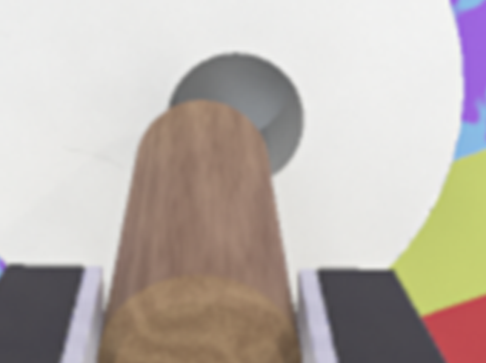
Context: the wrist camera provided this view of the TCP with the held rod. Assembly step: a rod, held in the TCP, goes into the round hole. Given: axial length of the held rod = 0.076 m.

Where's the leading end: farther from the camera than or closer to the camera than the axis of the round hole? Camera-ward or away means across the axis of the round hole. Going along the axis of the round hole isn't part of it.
farther
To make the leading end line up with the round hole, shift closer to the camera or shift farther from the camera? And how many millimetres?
4.6 mm closer
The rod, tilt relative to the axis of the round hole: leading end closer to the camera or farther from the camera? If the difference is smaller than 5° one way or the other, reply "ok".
ok
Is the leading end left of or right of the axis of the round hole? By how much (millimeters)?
5.7 mm left
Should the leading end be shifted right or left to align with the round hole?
right
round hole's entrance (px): [235, 121]
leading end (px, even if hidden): [202, 163]
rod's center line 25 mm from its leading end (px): [201, 214]
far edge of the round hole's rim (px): [237, 188]
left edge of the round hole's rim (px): [166, 124]
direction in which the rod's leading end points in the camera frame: [-0.01, -0.42, 0.91]
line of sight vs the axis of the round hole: 15°
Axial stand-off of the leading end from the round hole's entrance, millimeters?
Hard to tell from nearly end-on: probably 0 to 14 mm. A side view would settle it.
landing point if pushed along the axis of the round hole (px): [202, 150]
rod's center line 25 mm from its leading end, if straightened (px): [201, 214]
